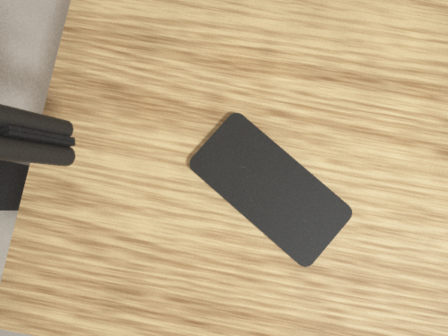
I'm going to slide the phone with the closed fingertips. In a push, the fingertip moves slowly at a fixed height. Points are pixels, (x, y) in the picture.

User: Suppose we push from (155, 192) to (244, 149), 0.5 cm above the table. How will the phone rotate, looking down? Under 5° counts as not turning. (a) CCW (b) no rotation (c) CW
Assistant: c
